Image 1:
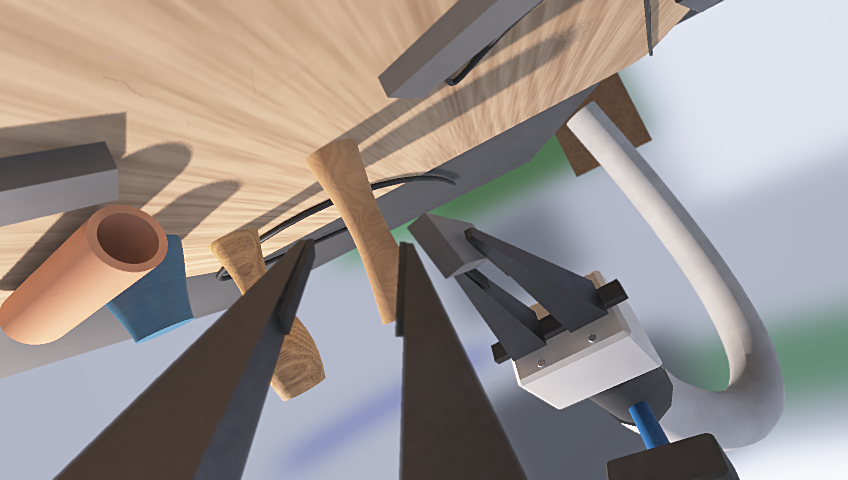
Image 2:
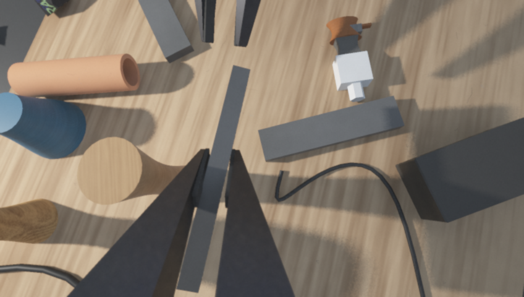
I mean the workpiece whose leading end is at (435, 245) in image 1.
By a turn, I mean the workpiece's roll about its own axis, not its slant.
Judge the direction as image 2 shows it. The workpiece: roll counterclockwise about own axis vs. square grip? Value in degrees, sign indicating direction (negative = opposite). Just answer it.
-6
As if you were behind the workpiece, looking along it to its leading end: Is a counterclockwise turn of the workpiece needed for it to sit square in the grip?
yes
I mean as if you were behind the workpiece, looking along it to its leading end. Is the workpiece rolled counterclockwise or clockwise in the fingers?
clockwise
